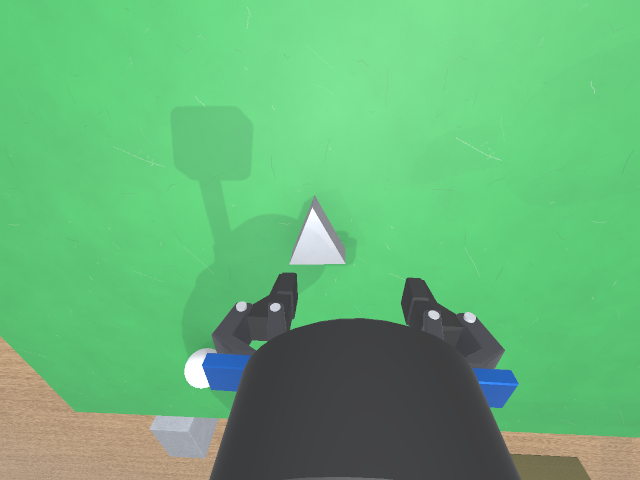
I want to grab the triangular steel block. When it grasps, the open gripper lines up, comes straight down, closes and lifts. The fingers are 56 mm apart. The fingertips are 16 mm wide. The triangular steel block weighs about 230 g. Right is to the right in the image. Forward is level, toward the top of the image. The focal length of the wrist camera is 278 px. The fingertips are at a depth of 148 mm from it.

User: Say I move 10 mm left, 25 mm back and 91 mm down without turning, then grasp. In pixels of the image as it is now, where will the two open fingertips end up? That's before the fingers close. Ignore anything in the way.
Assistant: (300, 236) and (366, 238)

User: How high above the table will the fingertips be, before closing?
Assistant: 6 mm

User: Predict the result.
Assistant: A finger hits the triangular steel block on the way in.

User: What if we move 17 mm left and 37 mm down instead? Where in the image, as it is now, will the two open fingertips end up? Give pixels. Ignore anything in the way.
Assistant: (279, 246) and (365, 250)

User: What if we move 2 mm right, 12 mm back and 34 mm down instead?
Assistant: (308, 265) and (393, 269)
